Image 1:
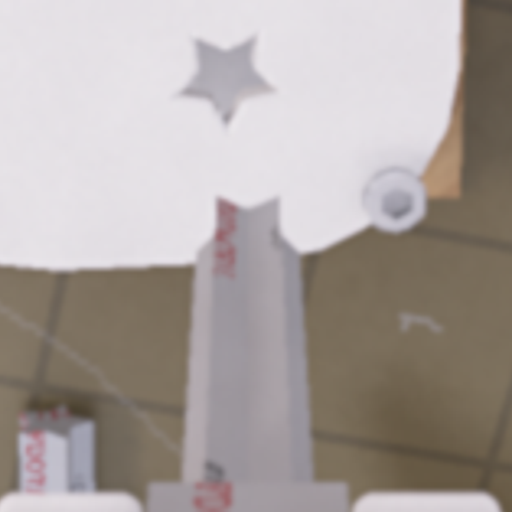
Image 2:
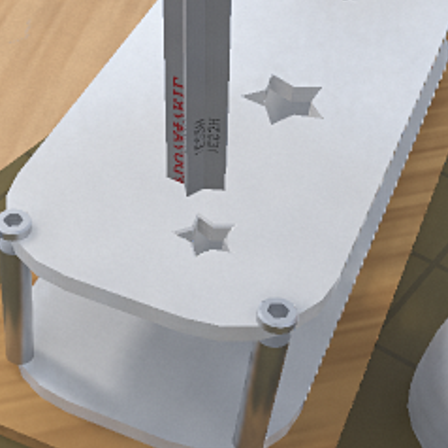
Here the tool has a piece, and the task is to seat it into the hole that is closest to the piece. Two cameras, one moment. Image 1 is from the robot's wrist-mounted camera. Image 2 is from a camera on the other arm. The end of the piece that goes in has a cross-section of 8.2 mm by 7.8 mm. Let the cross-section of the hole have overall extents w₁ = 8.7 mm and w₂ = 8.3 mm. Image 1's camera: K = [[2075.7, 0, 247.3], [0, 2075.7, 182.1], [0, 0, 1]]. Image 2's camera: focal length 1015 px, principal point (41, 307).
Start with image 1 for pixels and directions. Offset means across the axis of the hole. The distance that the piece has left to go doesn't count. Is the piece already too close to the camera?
No
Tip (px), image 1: (247, 235)
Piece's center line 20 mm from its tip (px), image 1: (247, 339)
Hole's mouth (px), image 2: (207, 235)
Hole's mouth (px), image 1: (227, 79)
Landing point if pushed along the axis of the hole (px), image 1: (228, 164)
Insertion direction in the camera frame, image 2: [0.02, 0.68, 0.74]
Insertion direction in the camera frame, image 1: [-0.10, -0.34, 0.93]
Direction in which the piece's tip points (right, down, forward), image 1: [0.00, -0.35, 0.94]
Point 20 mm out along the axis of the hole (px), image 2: (222, 128)
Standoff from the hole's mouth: 17 mm
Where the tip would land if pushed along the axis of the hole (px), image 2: (187, 268)
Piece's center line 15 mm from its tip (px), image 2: (199, 81)
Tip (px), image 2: (199, 177)
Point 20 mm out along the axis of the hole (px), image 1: (250, 155)
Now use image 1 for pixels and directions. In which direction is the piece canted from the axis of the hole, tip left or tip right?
Right
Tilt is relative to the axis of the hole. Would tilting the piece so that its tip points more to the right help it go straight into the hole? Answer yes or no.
no
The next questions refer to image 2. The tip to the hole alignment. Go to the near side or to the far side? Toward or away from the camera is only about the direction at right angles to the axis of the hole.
Far side
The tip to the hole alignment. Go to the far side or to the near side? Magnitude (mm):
8 mm to the far side
